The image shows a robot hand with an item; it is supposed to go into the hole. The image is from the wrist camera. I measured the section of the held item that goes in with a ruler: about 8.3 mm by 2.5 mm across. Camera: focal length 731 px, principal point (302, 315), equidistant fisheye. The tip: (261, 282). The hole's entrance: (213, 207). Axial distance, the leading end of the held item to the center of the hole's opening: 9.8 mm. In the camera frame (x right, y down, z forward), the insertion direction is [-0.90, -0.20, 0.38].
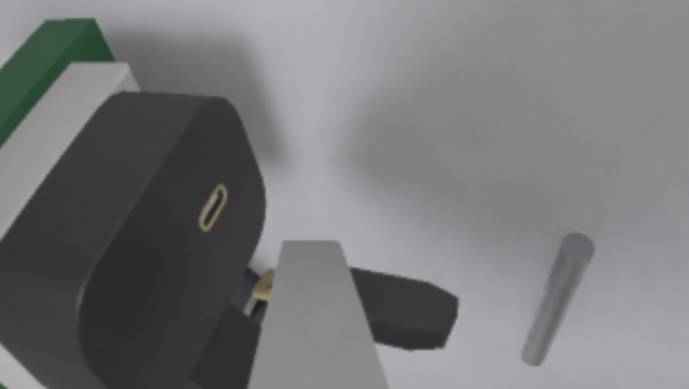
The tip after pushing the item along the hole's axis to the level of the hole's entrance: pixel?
(219, 273)
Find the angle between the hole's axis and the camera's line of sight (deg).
59.2 degrees
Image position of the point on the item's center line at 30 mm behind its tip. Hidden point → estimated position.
(403, 312)
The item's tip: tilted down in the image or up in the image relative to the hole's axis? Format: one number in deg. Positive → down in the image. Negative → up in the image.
0.0
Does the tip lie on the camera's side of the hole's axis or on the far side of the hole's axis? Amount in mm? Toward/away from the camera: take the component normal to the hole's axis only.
far side, 7 mm
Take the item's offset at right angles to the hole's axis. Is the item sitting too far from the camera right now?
Yes
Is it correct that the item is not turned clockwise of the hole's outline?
No
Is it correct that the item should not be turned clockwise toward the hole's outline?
Yes
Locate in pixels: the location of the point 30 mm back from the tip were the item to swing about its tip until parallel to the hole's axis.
(403, 312)
